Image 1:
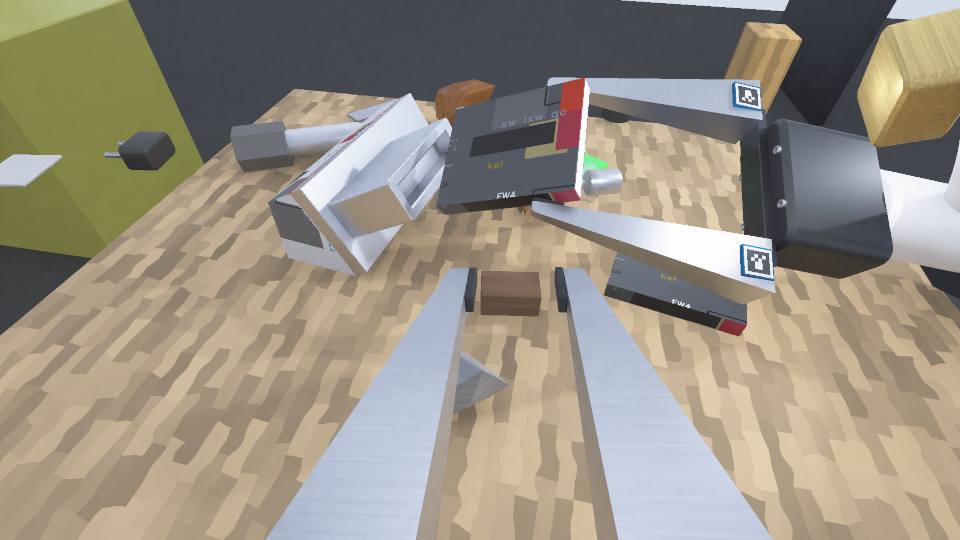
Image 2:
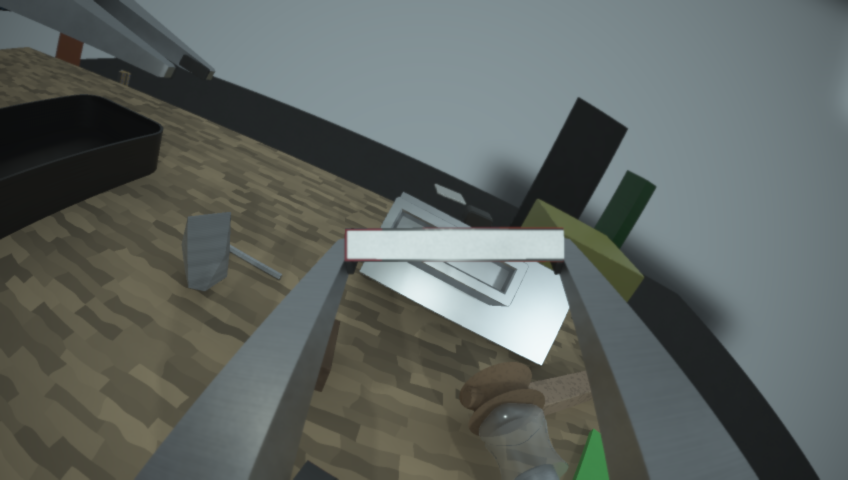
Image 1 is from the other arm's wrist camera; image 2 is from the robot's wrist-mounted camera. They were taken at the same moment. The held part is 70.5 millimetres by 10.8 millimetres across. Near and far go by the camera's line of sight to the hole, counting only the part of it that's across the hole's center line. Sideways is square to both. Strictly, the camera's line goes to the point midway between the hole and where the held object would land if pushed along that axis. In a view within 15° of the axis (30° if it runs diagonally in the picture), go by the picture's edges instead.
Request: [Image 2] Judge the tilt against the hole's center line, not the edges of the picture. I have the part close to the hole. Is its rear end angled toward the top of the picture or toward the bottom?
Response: Bottom
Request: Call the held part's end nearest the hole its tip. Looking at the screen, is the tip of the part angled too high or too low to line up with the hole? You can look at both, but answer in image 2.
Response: Too high
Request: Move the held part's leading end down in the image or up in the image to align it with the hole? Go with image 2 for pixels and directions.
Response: up
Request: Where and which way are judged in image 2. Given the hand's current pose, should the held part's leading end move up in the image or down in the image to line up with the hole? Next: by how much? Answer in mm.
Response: 1.2 mm up
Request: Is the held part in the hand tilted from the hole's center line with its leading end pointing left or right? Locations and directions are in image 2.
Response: right
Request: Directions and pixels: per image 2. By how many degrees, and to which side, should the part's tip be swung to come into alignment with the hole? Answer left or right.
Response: 5.5 degrees, left
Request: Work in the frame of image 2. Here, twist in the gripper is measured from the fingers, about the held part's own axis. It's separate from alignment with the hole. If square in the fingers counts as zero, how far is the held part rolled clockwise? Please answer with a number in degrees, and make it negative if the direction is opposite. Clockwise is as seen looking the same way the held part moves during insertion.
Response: 0.0
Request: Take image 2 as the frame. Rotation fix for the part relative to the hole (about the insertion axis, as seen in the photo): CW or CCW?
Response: CW
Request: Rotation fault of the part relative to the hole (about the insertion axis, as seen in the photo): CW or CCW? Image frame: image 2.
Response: CCW
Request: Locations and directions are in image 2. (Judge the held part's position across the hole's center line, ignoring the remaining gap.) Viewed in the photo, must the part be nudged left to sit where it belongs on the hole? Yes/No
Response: No
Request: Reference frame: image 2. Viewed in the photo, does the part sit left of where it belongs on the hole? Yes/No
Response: Yes
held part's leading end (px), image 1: (450, 160)
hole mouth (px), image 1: (431, 164)
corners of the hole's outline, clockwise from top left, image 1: (447, 129), (457, 147), (412, 206), (398, 185)
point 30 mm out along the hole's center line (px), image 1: (469, 150)
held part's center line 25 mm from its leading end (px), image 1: (486, 154)
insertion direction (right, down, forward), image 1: [-0.83, 0.16, 0.54]
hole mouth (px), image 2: (453, 251)
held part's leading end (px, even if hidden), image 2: (454, 249)
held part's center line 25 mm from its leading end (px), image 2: (454, 248)
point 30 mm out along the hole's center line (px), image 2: (458, 243)
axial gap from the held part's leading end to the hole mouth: 14.8 mm
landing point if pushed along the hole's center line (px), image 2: (451, 253)
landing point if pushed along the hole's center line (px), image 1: (432, 167)
